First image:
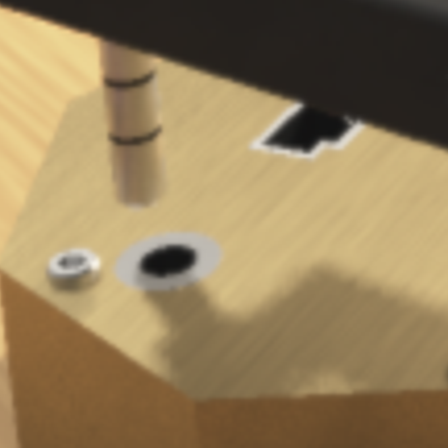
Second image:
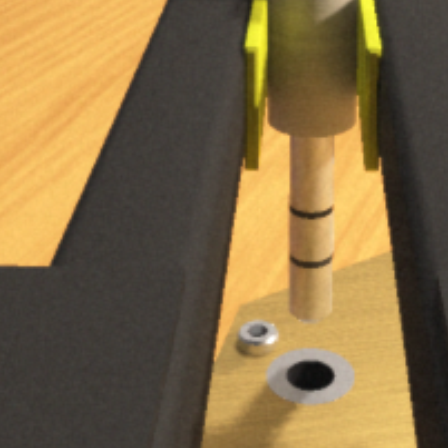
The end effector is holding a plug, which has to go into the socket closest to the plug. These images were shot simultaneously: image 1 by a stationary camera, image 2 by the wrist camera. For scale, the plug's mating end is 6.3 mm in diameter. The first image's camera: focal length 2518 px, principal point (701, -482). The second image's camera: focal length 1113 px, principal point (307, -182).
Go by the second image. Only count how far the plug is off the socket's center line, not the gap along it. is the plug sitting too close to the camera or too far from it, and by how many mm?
too far from the camera, 3.3 mm
